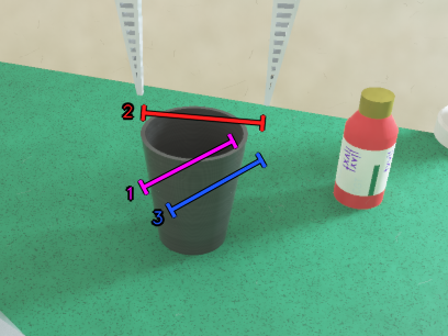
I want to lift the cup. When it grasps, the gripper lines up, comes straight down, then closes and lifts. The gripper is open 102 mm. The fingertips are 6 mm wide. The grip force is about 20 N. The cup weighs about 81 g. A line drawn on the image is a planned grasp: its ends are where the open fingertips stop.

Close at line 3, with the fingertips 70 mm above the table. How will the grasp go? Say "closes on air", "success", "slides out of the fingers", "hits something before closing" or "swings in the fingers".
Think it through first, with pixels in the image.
Open fingertips: [171, 210] and [261, 160]
Way in: clear.
The fingers overlap it by 33 mm from their tips.
They meet a corner or a slope.
That's too steep for friction to hold.
Answer: slides out of the fingers
